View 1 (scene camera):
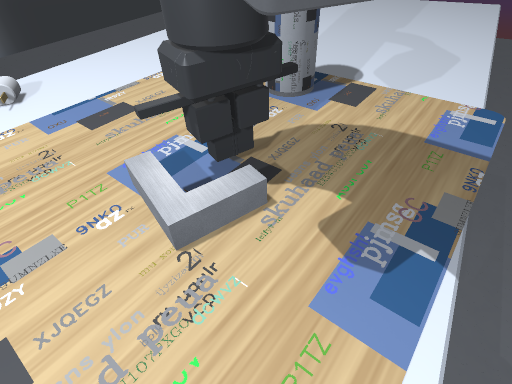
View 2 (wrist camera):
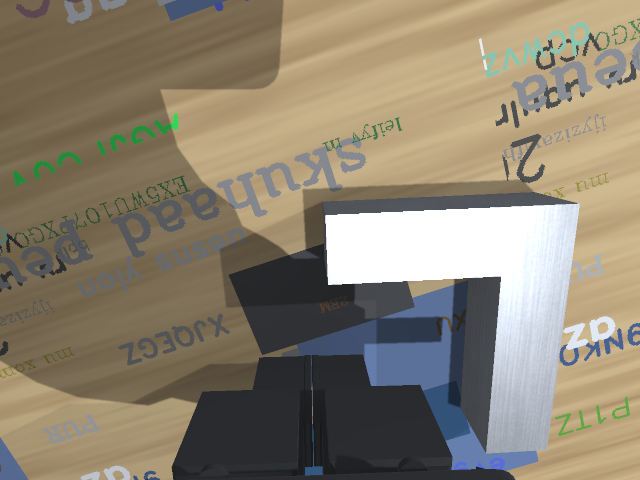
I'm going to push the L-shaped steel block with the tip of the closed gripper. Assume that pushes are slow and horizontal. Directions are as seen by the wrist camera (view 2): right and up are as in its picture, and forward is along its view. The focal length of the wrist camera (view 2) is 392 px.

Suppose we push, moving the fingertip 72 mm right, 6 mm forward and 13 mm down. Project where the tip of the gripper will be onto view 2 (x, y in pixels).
(535, 409)

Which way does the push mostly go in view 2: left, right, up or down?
right

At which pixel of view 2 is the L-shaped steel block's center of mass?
(472, 291)

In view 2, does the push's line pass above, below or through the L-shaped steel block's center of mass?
Below it

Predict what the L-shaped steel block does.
It slides, and turns counterclockwise by about 35° (seen from above).

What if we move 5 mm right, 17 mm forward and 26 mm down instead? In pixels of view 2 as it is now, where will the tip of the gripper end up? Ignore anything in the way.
(325, 429)

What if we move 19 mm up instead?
(311, 311)

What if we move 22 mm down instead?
(311, 445)

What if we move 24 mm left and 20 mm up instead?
(233, 308)
